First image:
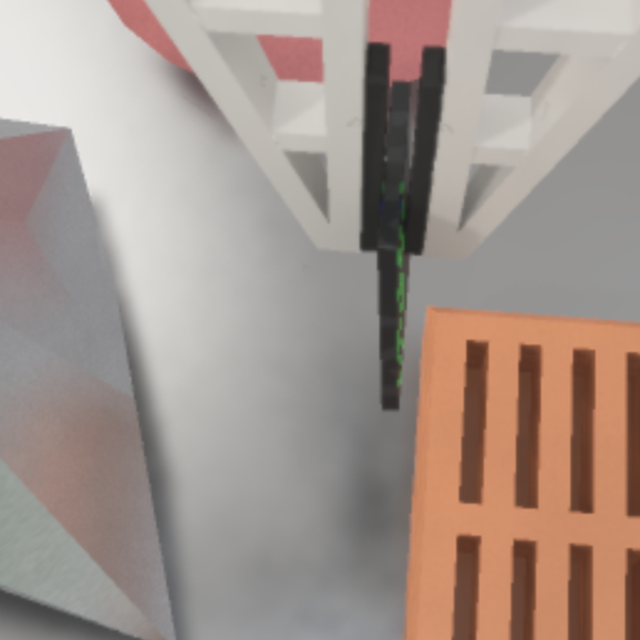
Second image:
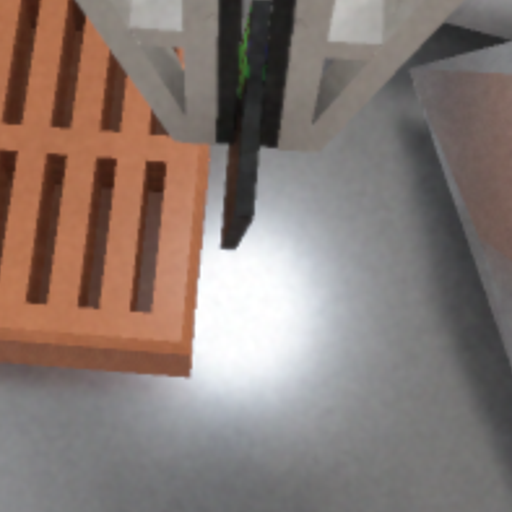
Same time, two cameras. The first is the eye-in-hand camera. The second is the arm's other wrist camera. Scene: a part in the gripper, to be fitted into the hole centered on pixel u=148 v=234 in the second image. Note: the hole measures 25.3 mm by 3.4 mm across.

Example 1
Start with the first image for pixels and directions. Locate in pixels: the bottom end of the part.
[396, 330]
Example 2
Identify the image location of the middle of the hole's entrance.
[474, 420]
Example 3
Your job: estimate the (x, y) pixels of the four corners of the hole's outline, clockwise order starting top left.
[466, 339], [489, 341], [482, 504], [458, 502]
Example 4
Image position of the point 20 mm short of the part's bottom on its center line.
[395, 230]
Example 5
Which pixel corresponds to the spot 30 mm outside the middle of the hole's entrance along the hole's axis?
[495, 352]
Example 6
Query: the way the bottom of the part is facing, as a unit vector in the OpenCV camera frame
[0.05, 0.59, 0.80]
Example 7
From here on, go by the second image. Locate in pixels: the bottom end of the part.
[235, 160]
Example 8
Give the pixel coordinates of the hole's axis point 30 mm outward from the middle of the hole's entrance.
[140, 155]
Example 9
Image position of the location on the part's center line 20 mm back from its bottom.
[245, 129]
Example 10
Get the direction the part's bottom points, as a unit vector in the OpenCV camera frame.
[-0.01, 0.16, 0.99]
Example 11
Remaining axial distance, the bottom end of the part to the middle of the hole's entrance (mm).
32.7 mm
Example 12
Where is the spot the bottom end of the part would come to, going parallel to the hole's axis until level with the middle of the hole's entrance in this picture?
[230, 246]
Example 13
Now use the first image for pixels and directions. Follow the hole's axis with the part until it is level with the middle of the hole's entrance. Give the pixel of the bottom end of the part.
[388, 407]
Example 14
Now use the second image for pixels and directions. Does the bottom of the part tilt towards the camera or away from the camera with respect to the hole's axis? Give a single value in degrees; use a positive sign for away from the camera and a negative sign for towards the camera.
14
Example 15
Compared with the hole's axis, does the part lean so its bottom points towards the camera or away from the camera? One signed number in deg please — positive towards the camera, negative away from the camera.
-14
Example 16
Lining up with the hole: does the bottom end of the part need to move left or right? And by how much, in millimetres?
12.6 mm left
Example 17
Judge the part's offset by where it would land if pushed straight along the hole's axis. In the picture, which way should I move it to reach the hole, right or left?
left
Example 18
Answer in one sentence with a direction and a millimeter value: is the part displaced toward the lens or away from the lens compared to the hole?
It is displaced 2.3 mm toward the lens.
